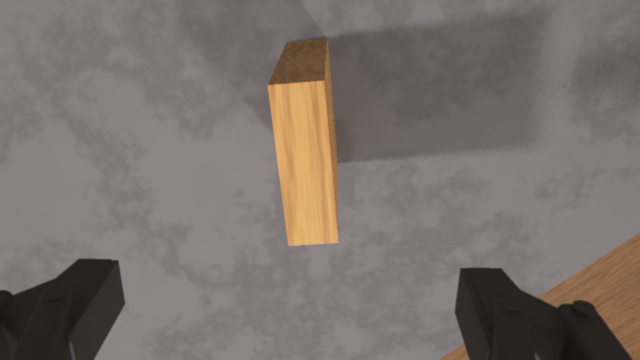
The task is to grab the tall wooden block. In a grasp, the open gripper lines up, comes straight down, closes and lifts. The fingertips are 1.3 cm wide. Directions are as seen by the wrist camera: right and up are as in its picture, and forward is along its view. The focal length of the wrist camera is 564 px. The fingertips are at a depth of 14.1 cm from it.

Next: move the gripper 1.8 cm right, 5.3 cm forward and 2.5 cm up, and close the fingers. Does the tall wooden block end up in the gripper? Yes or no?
No
